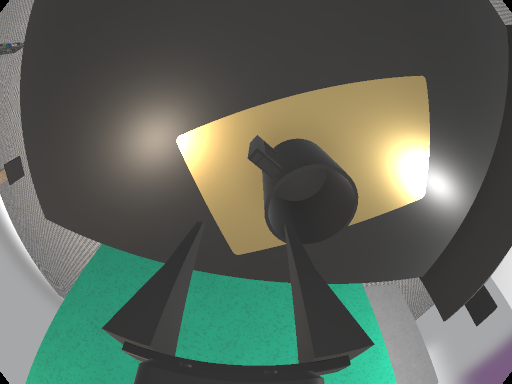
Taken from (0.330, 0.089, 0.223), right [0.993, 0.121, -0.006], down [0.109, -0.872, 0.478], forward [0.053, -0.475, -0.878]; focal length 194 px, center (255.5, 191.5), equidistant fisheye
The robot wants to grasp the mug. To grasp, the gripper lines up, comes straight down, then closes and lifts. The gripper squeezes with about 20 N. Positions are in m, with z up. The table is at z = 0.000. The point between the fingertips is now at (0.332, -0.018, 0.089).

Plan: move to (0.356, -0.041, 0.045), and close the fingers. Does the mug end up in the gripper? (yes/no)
no
